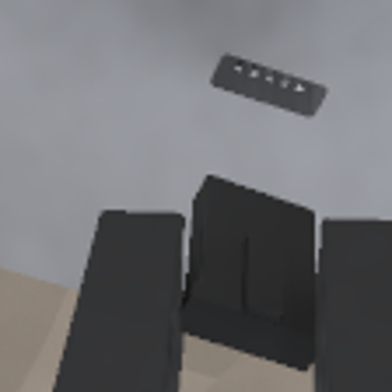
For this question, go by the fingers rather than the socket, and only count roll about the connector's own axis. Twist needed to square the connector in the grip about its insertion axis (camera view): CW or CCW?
CCW
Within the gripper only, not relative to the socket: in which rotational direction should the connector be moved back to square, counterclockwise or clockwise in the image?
Counterclockwise
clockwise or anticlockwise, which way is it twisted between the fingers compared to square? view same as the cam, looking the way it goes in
clockwise
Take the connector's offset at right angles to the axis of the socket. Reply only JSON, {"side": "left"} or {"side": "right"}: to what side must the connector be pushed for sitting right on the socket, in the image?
{"side": "right"}
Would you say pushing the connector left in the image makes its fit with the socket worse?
Yes
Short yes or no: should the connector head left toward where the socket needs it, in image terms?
No
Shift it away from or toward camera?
Toward
